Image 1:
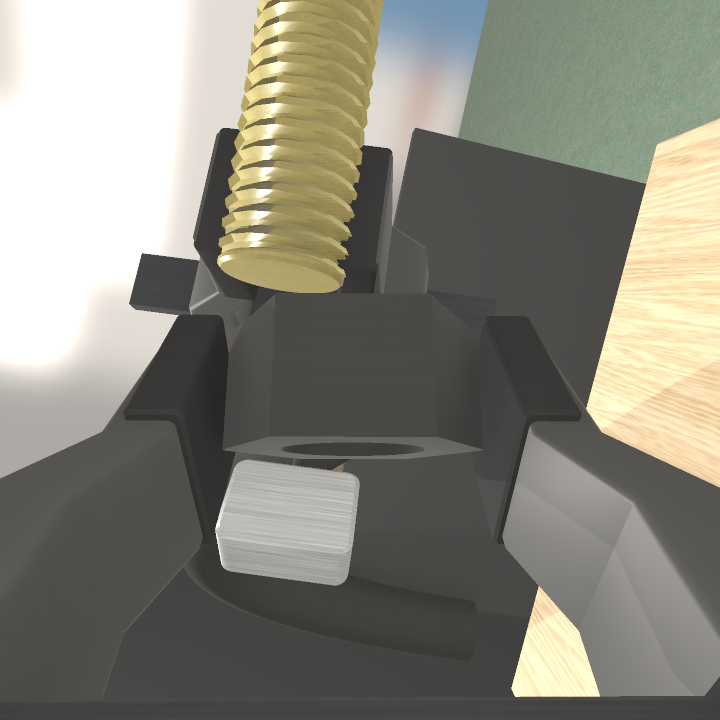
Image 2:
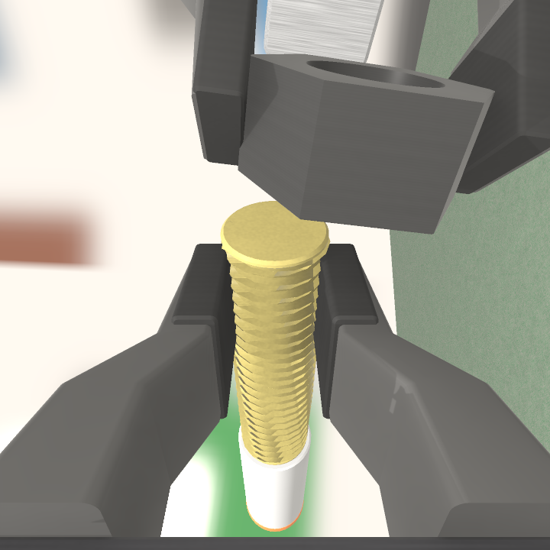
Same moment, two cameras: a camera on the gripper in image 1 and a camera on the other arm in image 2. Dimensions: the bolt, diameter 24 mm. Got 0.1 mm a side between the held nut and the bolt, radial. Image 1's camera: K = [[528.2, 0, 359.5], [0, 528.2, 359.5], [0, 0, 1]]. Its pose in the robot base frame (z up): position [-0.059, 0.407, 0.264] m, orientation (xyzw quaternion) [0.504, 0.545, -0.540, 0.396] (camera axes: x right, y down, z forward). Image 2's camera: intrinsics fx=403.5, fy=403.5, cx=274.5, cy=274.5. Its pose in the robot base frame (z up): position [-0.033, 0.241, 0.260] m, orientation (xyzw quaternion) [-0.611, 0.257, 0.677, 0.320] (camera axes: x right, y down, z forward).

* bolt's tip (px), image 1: [280, 277]
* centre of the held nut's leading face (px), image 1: [353, 333]
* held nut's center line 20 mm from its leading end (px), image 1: [353, 447]
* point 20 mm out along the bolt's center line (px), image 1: [264, 385]
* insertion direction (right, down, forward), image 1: [0.13, -0.99, 0.11]
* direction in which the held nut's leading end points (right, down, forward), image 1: [0.00, -0.97, 0.26]
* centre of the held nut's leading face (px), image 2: [347, 184]
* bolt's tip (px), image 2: [274, 228]
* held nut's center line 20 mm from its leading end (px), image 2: [373, 75]
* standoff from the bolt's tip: 9.0 mm
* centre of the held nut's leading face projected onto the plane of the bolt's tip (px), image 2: [342, 221]
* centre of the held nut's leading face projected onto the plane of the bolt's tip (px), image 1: [360, 284]
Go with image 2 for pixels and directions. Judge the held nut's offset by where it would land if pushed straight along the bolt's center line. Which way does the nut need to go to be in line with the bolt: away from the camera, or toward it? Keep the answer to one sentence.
It needs to go toward the camera.
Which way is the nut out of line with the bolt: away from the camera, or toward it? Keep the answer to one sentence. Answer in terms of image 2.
It is out of line away from the camera.
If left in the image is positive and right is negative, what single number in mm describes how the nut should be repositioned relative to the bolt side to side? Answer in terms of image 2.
+14.4 mm
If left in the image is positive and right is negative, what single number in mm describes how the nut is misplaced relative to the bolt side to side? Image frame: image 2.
-14.4 mm
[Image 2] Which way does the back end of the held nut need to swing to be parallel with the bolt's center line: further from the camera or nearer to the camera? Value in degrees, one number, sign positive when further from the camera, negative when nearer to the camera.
-9
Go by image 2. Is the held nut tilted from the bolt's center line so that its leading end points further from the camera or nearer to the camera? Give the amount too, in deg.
nearer, 9 deg
